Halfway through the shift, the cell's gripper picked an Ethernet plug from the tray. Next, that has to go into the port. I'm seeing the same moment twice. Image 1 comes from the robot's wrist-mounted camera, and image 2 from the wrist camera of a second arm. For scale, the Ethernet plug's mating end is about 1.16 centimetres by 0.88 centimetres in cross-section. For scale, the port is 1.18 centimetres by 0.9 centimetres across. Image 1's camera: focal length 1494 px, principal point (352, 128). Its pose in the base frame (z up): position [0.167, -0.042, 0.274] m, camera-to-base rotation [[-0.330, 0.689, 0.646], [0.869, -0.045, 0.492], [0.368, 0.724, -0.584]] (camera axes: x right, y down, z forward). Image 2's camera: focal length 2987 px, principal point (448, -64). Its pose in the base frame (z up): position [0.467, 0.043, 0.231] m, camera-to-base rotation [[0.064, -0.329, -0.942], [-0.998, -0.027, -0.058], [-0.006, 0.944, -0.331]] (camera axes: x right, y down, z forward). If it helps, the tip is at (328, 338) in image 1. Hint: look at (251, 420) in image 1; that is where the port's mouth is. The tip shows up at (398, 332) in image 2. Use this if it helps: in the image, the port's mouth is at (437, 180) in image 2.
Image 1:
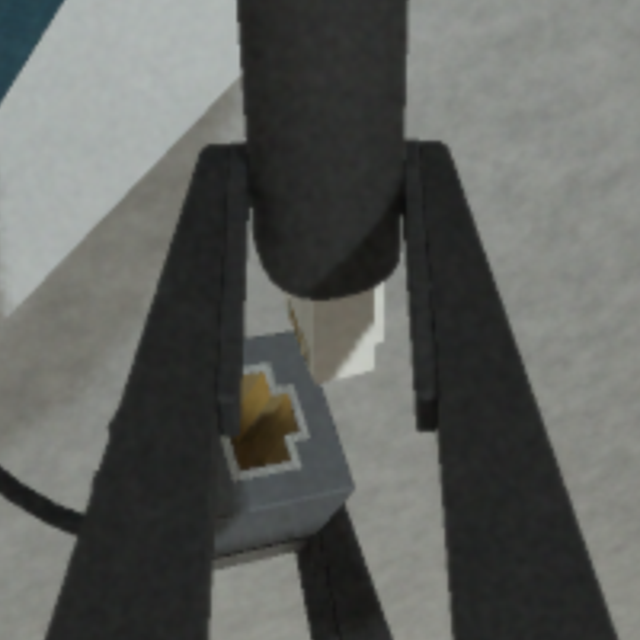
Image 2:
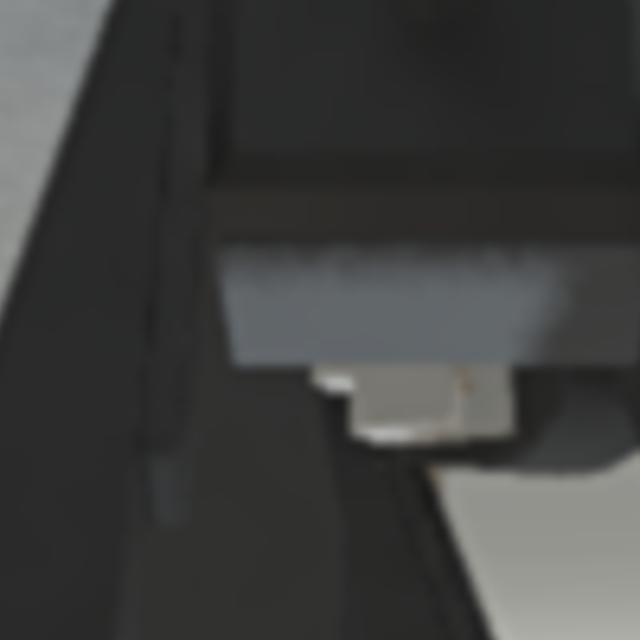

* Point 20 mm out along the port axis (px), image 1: (303, 347)
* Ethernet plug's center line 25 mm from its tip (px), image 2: (492, 356)
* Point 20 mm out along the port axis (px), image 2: (438, 320)
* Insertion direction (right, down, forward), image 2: [0.00, -0.49, -0.87]
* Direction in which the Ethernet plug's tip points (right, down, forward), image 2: [-0.24, -0.19, -0.95]
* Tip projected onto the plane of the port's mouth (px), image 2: (392, 182)
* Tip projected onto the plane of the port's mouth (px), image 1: (270, 417)
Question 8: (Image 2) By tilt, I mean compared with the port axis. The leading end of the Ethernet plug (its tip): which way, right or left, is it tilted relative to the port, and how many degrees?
Left, 15°
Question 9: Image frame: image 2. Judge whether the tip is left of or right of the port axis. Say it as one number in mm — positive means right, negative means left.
-2
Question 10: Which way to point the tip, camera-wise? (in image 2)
Away from the camera.
